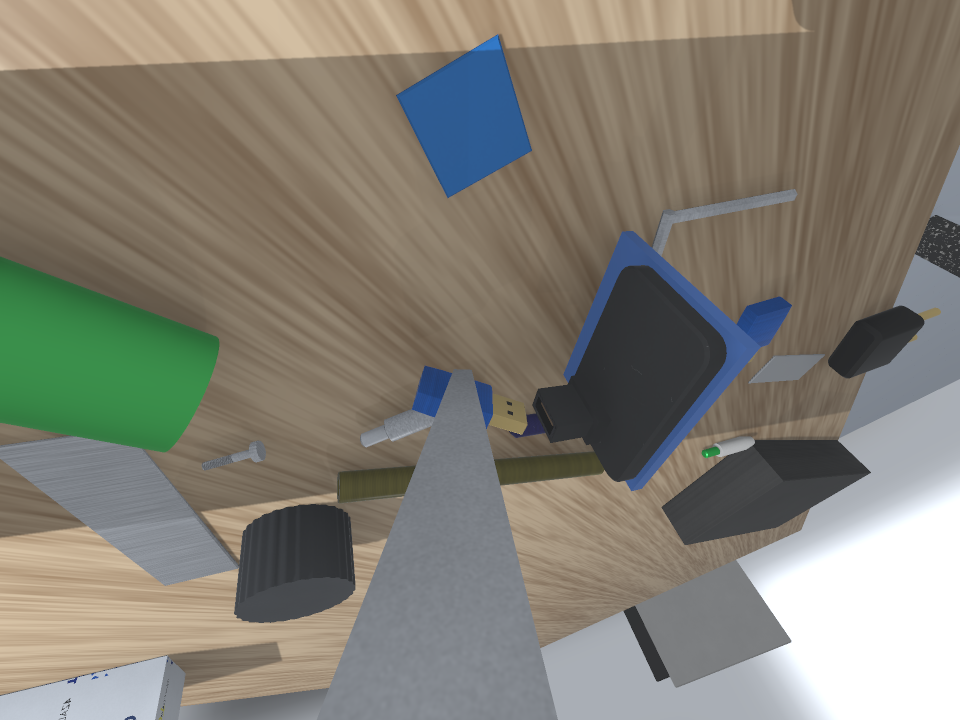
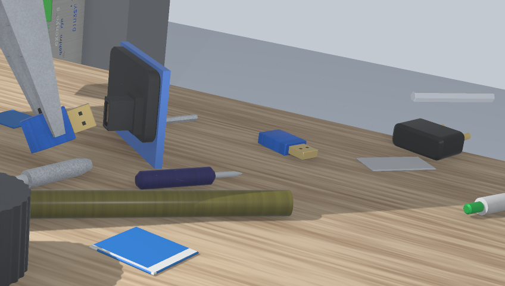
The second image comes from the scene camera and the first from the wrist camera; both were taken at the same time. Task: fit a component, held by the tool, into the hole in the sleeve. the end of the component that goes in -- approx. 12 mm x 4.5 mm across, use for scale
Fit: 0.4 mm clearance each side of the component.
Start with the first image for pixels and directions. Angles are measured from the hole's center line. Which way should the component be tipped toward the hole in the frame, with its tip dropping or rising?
rising
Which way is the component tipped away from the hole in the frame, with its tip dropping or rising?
dropping
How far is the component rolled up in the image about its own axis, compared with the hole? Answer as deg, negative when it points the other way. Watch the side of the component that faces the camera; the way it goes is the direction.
14
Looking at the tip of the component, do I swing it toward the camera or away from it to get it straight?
Away
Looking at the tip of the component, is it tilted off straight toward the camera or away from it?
Toward
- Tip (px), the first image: (523, 418)
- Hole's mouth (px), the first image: (544, 415)
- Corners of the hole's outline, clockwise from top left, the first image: (538, 395), (554, 426), (549, 435), (535, 405)
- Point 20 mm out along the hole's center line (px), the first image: (487, 424)
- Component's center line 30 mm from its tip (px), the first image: (435, 391)
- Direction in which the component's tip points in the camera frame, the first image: [0.94, 0.30, 0.15]
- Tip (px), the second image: (92, 114)
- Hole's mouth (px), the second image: (106, 113)
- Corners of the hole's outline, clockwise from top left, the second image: (105, 100), (108, 103), (107, 127), (104, 123)
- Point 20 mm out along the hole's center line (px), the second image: (68, 114)
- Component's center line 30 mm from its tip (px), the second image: (36, 133)
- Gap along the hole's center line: 7 mm
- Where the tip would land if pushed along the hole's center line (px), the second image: (106, 113)
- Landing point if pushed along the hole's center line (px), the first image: (544, 415)
